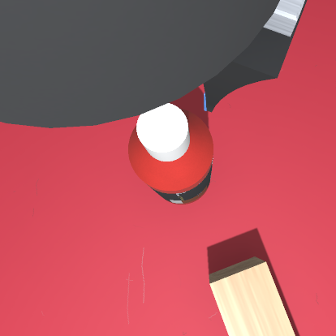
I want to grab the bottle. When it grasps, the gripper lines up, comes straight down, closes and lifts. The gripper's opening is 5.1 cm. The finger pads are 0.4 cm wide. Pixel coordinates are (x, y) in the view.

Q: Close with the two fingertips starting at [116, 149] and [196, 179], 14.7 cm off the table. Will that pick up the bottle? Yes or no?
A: No
